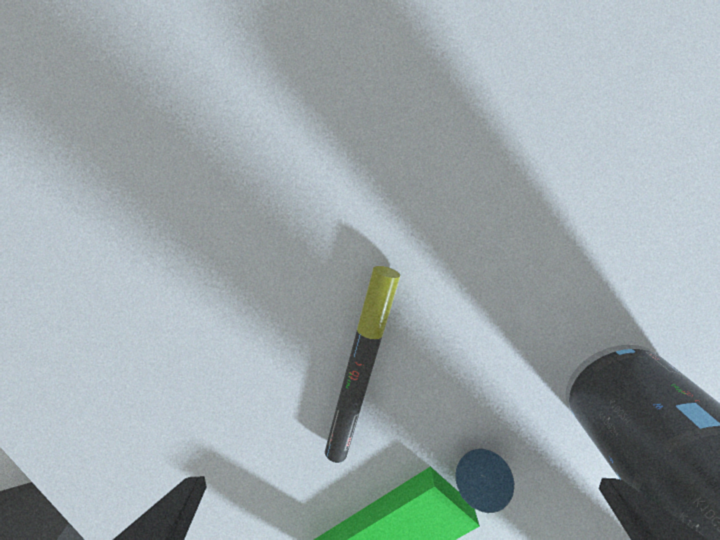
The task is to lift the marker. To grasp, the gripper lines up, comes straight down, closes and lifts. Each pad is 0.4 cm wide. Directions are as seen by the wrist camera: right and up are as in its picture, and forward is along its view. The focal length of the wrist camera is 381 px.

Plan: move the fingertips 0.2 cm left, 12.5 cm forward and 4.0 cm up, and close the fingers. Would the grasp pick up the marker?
Yes.
